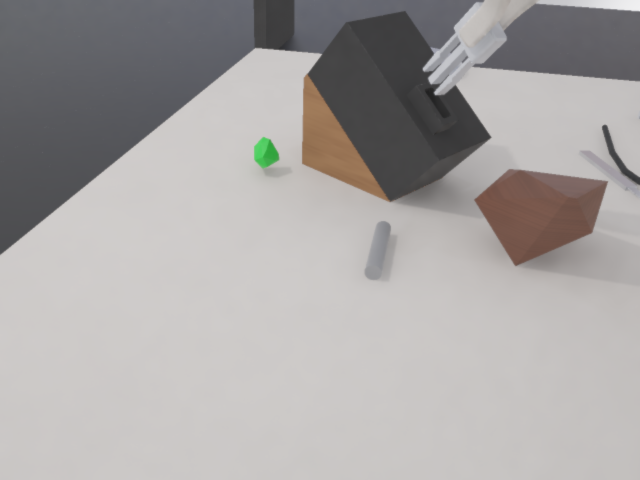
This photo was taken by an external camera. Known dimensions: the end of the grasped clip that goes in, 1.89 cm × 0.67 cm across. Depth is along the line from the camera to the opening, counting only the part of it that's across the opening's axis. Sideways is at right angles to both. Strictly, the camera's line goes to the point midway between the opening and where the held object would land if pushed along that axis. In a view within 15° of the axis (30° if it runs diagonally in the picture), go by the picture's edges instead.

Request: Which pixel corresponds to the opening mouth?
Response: (437, 102)
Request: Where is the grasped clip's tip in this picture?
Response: (433, 81)
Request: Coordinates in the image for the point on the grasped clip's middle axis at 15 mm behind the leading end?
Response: (450, 64)
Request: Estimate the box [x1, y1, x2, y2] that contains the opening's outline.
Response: [423, 86, 451, 118]
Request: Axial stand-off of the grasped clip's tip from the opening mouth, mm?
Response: 13.4 mm
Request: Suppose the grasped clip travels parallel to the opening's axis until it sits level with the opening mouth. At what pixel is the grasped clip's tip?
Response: (418, 96)
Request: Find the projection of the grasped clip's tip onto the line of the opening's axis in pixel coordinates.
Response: (452, 88)
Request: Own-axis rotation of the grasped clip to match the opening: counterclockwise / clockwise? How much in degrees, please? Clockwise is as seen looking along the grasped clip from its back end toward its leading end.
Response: 11 degrees counterclockwise
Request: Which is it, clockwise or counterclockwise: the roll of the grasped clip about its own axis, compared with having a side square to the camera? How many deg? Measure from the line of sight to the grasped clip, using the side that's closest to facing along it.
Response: 29 degrees clockwise
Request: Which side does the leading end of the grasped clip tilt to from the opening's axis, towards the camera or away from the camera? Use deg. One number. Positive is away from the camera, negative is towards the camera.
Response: 3
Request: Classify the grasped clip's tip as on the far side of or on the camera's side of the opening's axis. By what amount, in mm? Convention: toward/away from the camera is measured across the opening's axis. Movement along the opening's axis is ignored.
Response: 8.5 mm to the camera's side
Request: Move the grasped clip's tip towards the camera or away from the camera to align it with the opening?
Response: away
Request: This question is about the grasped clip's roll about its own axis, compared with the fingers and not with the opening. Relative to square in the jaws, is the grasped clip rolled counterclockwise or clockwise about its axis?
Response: clockwise
